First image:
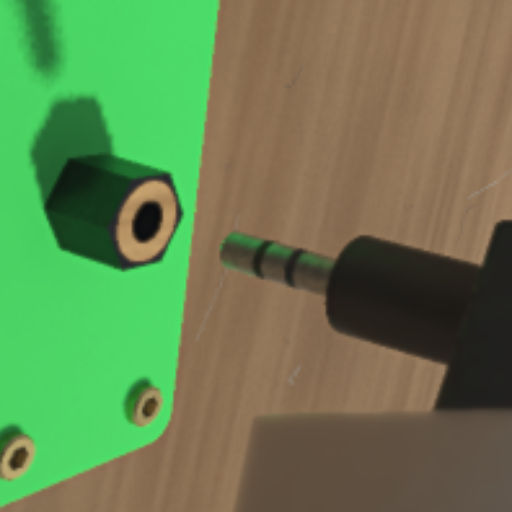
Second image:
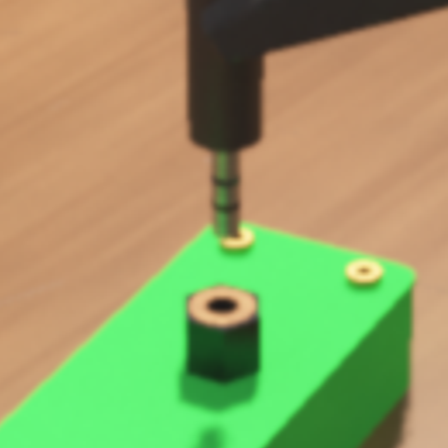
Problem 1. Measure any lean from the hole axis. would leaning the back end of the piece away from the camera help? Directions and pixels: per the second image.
yes
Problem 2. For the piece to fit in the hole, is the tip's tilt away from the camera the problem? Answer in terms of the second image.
Yes
